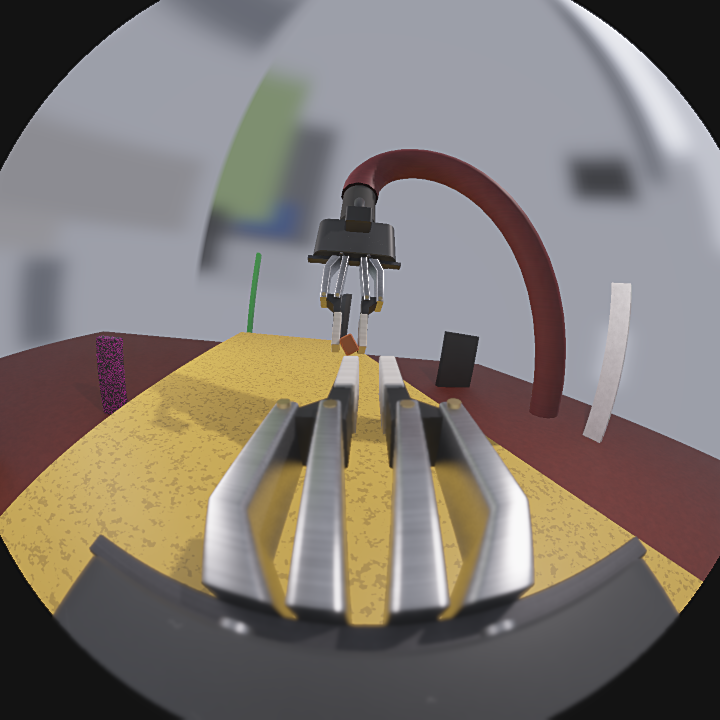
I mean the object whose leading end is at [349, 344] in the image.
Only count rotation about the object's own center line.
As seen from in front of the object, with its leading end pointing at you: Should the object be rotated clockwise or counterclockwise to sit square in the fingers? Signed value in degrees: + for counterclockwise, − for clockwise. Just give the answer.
-31

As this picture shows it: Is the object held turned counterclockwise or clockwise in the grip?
Counterclockwise

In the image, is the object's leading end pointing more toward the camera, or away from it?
Toward
